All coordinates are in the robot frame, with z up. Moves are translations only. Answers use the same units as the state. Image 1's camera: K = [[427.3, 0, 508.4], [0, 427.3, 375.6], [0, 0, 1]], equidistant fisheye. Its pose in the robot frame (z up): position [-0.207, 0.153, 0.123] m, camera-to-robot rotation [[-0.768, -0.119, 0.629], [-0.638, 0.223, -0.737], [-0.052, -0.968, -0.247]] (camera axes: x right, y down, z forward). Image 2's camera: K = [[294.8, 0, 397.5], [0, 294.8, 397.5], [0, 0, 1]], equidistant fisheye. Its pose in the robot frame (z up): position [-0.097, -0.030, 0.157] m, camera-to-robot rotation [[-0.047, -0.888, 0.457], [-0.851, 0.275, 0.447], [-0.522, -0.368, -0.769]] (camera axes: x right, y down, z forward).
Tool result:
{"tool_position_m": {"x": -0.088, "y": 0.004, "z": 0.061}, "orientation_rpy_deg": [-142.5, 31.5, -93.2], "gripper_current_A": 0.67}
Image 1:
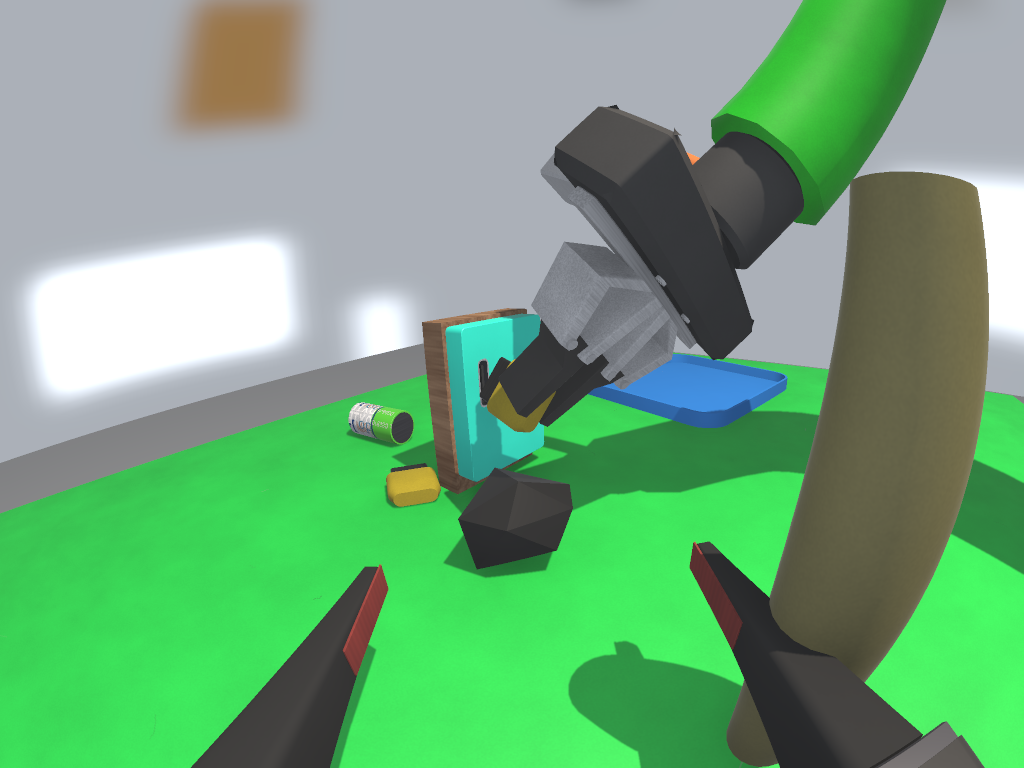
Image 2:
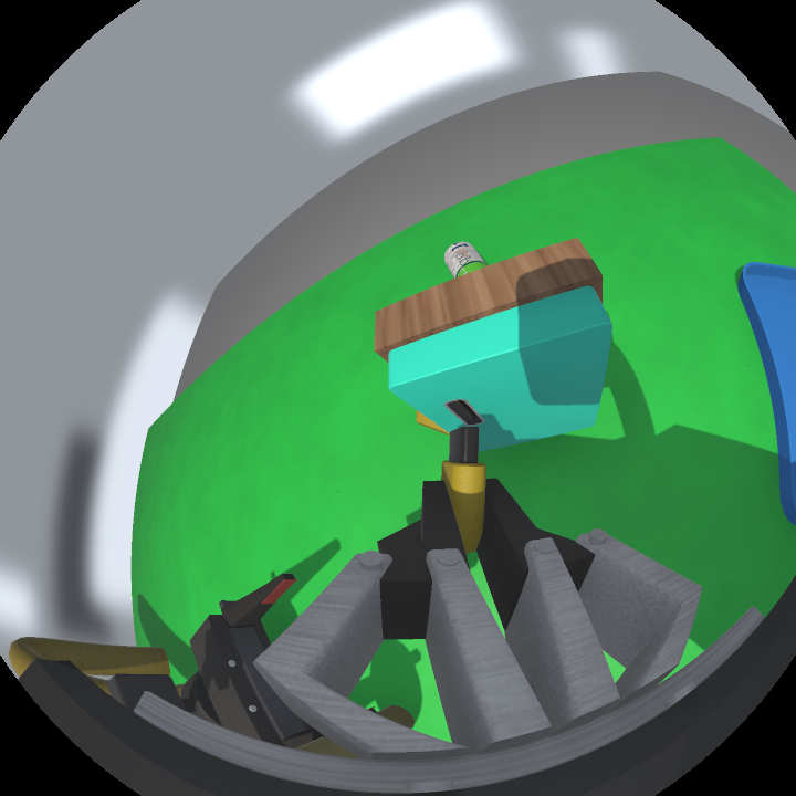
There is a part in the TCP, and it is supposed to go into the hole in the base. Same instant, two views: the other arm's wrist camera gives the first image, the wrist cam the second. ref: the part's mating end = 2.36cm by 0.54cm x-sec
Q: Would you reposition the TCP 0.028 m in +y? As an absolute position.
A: {"x": -0.088, "y": 0.032, "z": 0.061}

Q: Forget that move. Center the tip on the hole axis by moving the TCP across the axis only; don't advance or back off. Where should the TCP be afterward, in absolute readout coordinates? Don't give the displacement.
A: {"x": -0.088, "y": 0.004, "z": 0.057}
